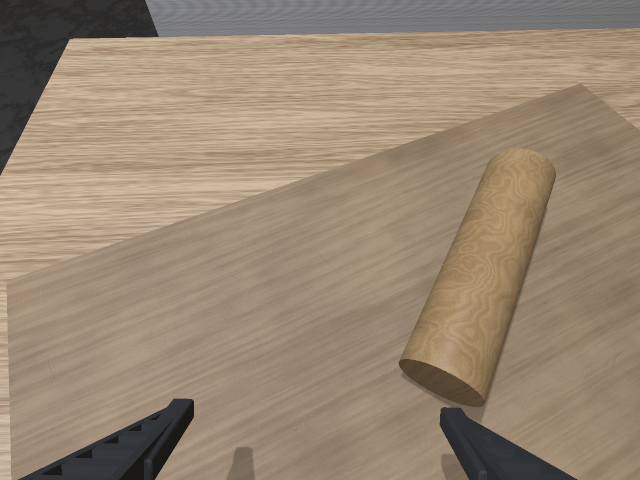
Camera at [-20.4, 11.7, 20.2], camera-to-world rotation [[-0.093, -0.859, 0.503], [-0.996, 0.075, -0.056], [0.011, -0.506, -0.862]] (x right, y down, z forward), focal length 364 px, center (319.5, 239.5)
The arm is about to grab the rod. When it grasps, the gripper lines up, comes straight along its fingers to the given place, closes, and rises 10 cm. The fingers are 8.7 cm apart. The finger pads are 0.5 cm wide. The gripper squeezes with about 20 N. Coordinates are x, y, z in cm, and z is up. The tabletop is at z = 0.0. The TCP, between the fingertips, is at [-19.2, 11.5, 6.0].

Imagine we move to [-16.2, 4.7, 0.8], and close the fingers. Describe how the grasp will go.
It's held firmly, and lifts cleanly.

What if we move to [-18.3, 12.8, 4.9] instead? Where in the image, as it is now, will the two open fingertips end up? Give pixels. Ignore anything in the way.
[171, 391] and [393, 398]
